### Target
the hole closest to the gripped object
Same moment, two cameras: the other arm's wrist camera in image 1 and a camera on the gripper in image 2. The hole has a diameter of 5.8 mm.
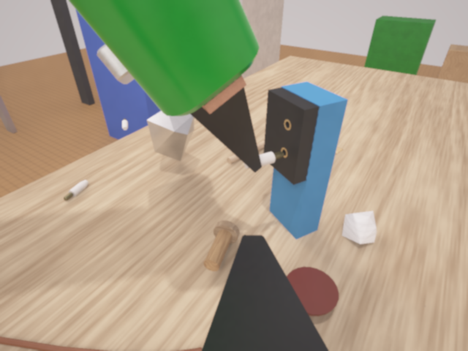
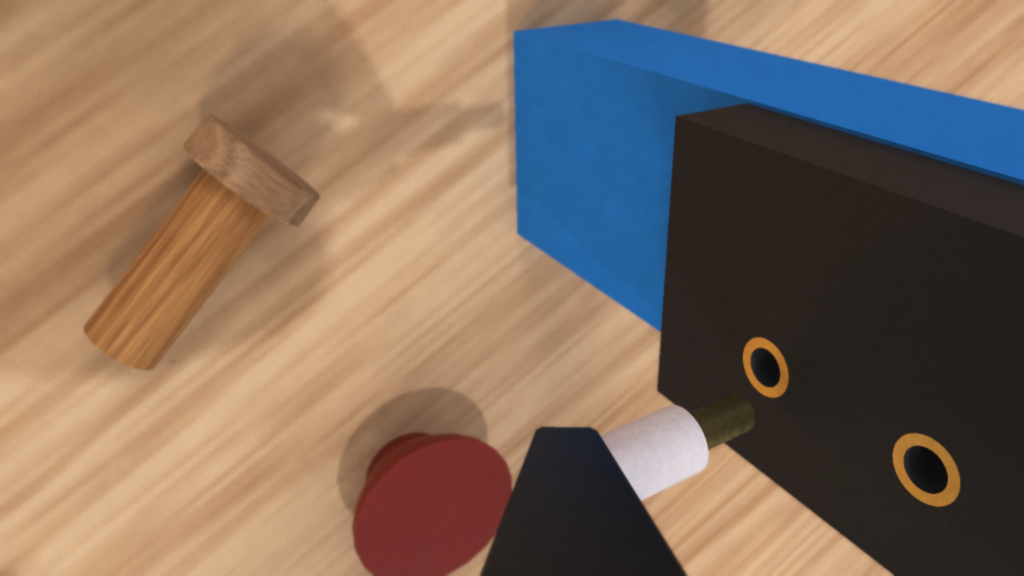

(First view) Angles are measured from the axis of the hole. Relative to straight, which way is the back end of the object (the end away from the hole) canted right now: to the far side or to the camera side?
Camera side

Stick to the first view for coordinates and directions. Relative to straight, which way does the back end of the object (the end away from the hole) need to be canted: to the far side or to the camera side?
Far side

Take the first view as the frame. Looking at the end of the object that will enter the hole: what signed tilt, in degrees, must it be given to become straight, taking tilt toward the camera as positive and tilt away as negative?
3°

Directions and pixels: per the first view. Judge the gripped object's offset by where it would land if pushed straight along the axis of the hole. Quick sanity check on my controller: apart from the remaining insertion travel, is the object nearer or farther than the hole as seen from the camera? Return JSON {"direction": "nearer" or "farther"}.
{"direction": "nearer"}

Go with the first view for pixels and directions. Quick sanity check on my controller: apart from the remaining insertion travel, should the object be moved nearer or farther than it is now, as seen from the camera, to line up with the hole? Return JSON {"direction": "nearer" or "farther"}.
{"direction": "farther"}

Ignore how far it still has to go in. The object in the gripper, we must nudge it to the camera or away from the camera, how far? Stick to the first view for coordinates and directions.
Away from the camera, 4.6 mm.

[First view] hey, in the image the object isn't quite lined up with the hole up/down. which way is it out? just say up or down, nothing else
down

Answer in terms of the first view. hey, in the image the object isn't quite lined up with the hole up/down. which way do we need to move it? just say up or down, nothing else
up

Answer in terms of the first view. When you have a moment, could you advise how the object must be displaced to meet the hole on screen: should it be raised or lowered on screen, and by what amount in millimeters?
Raised, 1.0 mm
